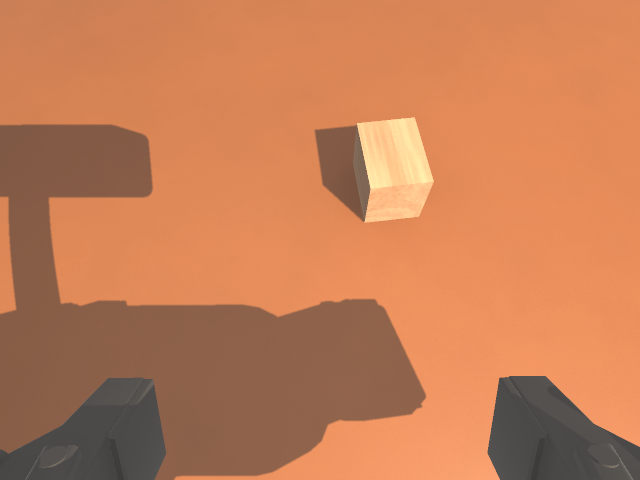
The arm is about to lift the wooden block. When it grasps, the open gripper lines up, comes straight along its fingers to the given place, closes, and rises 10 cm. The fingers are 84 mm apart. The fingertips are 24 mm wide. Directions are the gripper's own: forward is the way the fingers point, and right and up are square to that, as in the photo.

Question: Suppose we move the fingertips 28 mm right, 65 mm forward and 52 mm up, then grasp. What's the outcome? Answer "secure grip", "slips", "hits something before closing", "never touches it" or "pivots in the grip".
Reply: never touches it
